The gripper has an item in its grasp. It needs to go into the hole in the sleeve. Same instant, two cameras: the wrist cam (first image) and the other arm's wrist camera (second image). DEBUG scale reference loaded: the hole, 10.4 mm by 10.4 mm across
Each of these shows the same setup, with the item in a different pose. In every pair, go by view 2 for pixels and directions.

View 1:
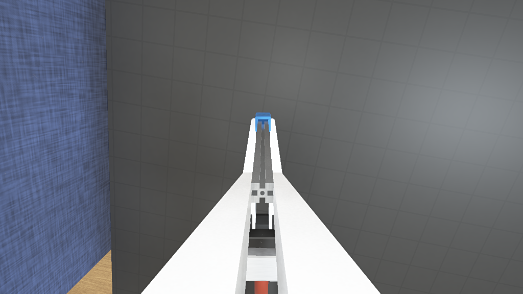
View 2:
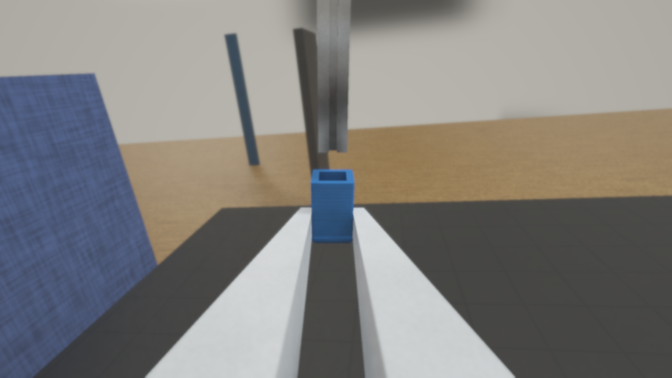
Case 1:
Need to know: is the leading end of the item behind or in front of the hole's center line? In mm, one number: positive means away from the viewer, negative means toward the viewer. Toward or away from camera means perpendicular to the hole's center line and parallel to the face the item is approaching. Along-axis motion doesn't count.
0.0
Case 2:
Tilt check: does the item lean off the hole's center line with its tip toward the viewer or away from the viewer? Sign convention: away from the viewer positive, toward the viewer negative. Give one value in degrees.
0
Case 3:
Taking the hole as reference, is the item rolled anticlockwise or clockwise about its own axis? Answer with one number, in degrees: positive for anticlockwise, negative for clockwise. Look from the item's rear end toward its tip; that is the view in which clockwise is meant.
0
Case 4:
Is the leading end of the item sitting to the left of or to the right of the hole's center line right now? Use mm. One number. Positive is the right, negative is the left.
0.0
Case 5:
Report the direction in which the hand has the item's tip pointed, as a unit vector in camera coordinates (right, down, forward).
[-0.01, 0.93, 0.37]

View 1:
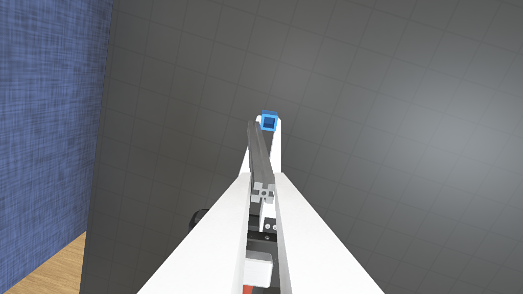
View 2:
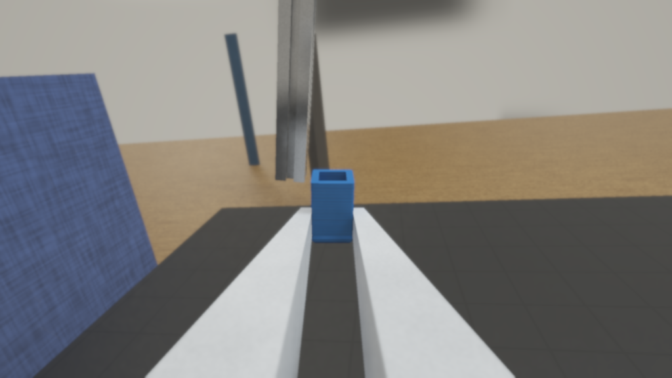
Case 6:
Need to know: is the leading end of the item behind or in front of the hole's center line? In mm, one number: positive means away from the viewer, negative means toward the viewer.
-4.1
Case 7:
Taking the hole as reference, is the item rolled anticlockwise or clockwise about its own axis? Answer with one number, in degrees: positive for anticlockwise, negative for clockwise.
-1
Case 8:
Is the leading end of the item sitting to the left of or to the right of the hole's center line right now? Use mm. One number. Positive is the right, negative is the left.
-14.9
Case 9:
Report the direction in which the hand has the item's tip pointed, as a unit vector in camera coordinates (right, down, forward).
[-0.08, 0.93, 0.36]

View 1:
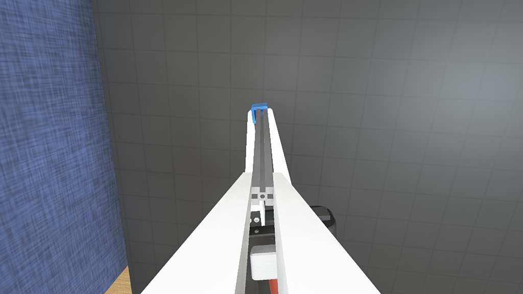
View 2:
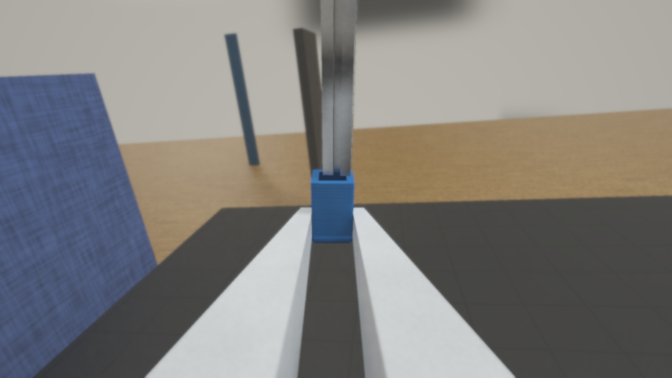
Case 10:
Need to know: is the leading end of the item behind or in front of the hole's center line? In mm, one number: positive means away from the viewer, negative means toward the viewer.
+1.3
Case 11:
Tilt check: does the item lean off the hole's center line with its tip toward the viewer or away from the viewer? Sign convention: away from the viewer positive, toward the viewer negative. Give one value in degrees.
+6
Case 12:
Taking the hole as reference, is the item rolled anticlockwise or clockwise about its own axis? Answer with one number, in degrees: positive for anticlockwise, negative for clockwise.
-7
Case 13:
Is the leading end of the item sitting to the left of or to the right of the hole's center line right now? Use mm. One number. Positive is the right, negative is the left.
+2.0
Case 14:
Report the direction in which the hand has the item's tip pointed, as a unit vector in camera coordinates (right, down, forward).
[-0.01, 0.89, 0.46]

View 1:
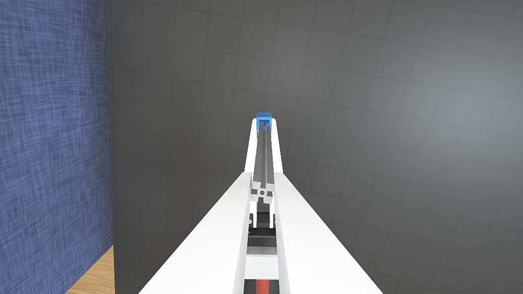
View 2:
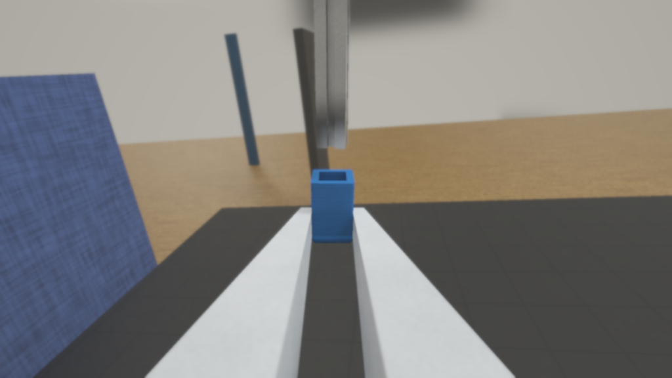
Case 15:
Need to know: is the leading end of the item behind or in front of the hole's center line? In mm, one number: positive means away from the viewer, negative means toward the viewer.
-0.1
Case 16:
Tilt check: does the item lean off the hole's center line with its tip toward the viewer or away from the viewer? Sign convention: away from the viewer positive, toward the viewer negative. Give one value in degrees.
-2
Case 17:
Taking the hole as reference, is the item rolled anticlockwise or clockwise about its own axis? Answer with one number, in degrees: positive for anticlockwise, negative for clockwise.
-8
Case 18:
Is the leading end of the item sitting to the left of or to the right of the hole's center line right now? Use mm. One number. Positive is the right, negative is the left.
0.0
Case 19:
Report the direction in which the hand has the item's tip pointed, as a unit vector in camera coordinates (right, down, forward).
[0.00, 0.94, 0.34]
